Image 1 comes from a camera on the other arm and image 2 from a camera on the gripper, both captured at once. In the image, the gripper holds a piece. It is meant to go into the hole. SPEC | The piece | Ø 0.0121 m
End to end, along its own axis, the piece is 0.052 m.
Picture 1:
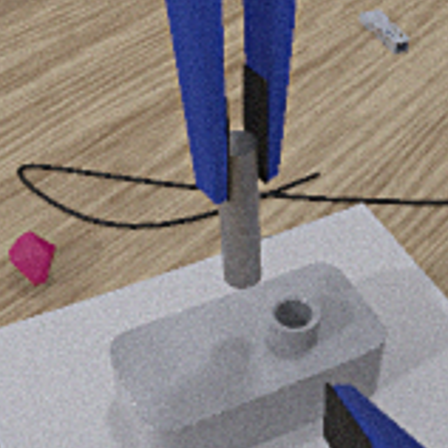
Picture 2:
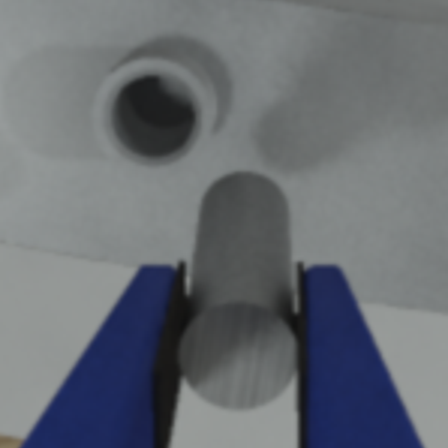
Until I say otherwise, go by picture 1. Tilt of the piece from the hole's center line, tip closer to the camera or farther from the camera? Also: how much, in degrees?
1.3° closer
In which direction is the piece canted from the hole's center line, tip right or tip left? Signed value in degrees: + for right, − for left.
1.9
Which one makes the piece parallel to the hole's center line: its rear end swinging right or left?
Right
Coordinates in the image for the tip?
(242, 275)
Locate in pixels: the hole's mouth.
(294, 311)
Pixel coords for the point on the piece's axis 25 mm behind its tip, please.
(239, 215)
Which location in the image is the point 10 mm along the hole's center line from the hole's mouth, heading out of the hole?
(295, 291)
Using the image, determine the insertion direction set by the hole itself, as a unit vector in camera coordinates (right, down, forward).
[0.07, 0.80, 0.60]
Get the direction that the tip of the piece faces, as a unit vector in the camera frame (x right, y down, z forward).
[0.10, 0.81, 0.58]
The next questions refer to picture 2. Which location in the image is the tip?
(244, 214)
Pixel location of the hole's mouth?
(152, 118)
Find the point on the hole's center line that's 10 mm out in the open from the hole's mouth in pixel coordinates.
(146, 131)
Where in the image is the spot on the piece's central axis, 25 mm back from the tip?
(241, 273)
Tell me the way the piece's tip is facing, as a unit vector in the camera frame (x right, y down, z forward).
[-0.01, -0.04, 1.00]
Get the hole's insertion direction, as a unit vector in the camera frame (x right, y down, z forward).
[0.00, 0.00, 1.00]
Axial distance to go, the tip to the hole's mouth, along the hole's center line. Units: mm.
17.7 mm
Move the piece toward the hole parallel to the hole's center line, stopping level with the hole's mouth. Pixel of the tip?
(247, 184)
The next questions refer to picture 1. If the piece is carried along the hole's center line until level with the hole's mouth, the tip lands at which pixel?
(242, 312)
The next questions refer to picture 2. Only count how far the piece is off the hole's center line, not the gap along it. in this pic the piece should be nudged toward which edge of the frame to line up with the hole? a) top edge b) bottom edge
a
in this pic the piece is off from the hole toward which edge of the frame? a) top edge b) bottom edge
b
